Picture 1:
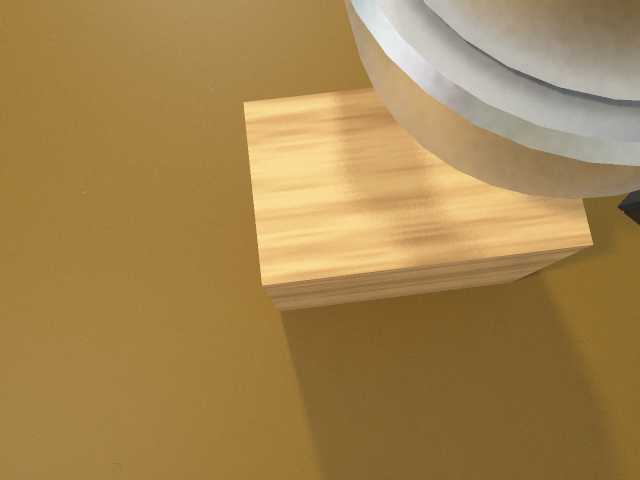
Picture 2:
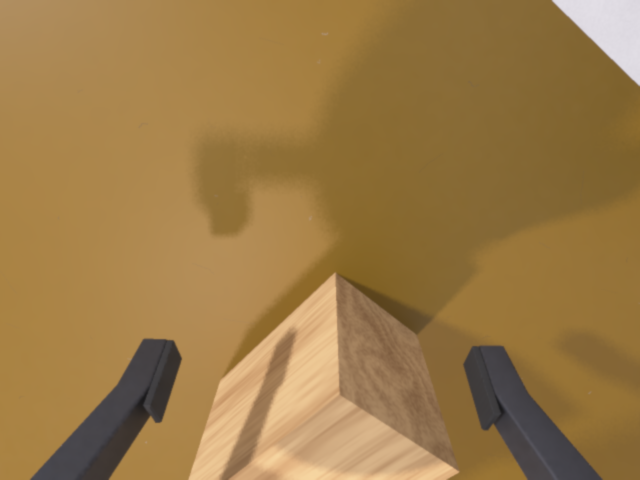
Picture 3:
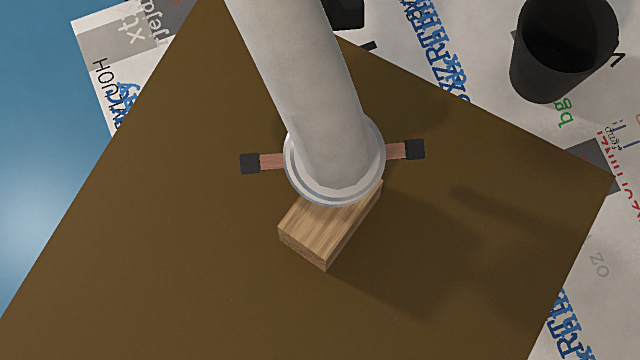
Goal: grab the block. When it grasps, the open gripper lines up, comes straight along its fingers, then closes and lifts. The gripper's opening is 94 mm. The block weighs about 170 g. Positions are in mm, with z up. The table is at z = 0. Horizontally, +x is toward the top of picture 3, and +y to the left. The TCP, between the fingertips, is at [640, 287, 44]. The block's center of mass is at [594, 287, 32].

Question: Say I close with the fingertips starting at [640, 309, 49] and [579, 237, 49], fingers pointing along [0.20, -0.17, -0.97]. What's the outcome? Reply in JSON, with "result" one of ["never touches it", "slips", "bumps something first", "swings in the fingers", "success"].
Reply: {"result": "success"}
